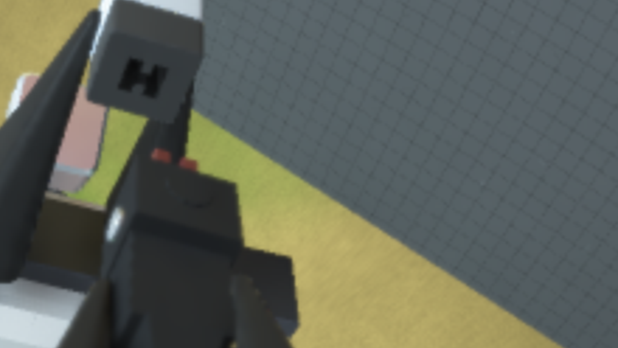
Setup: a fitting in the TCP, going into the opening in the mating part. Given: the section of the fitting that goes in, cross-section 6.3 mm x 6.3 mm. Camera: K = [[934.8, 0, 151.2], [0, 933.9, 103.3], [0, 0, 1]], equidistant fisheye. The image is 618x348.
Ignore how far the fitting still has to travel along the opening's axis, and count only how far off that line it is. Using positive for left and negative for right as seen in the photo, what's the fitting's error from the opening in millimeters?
-4 mm

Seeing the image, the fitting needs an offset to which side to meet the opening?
The left

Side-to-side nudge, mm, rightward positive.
-4 mm

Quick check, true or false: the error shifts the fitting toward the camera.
True

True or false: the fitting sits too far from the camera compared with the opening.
False

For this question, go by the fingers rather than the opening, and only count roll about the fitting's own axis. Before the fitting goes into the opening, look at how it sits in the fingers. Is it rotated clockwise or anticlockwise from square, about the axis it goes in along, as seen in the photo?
It's rotated clockwise from square.

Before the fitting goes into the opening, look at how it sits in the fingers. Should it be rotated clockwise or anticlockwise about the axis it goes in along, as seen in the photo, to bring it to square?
It should be rotated anticlockwise.

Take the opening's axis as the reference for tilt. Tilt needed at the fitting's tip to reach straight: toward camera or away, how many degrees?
Toward, 9°

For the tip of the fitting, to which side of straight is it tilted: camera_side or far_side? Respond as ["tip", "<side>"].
["tip", "far_side"]

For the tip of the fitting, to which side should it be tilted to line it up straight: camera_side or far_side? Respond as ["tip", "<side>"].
["tip", "camera_side"]
